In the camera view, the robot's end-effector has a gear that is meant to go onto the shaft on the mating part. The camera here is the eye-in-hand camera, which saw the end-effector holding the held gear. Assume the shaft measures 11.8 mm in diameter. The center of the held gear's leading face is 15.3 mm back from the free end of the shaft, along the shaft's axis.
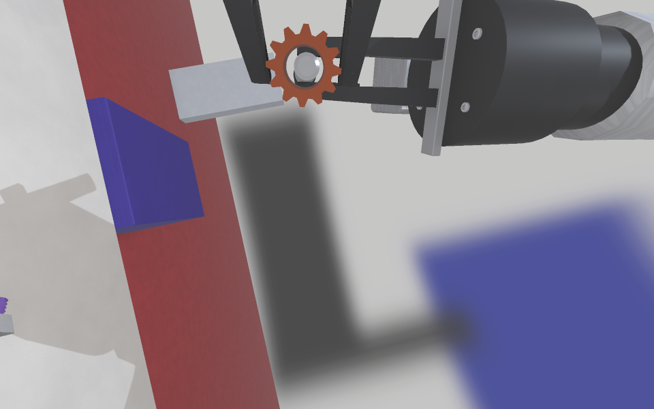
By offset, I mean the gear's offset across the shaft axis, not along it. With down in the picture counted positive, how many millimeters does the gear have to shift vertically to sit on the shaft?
-2.0 mm

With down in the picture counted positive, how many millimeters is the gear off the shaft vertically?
2.0 mm

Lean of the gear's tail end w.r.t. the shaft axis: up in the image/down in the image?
down

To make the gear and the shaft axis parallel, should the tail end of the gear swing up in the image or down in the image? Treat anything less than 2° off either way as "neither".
up

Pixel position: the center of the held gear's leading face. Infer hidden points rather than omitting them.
(304, 67)

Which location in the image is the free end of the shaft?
(306, 66)

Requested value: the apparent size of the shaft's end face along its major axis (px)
20 px

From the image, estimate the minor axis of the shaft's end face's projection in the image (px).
18 px

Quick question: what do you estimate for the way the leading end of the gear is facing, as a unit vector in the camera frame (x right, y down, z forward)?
[-0.05, -0.43, 0.90]

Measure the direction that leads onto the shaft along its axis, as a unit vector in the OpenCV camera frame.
[-0.09, -0.34, 0.94]

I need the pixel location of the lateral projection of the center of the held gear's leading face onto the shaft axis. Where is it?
(307, 61)

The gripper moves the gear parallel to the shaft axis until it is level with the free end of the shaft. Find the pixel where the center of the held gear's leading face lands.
(304, 71)

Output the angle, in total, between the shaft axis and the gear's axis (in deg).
7°
